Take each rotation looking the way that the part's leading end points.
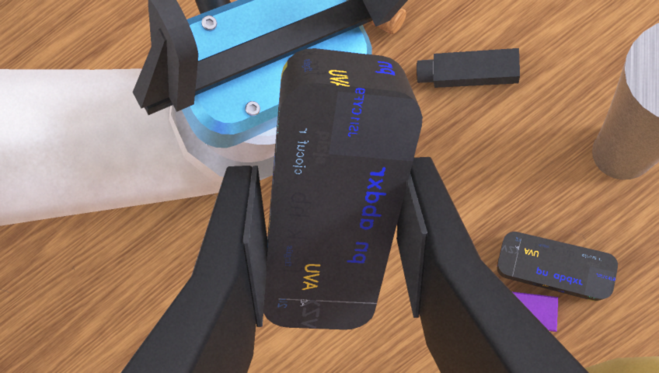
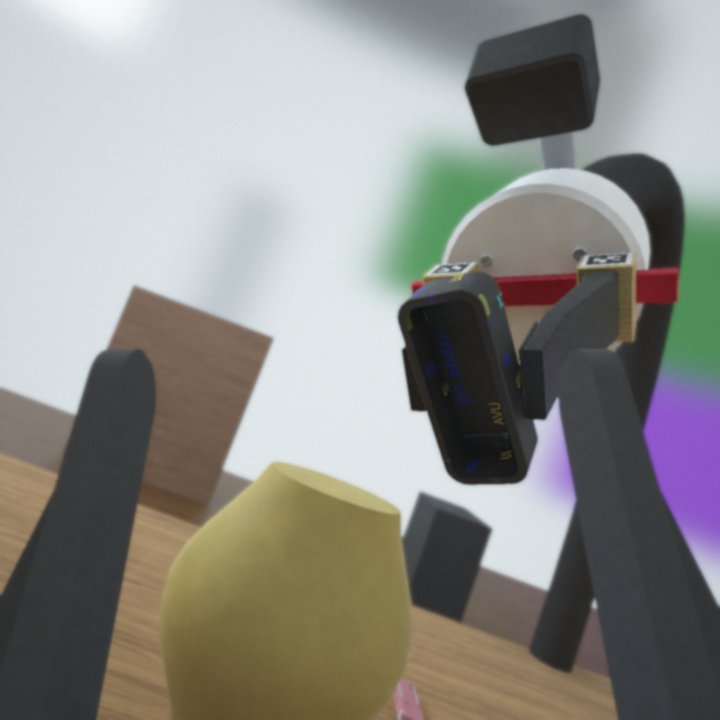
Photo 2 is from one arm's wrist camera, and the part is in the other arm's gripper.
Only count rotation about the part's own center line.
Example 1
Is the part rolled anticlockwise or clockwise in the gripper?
clockwise
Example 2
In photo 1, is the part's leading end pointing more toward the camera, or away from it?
away
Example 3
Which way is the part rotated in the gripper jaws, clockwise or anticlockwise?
clockwise
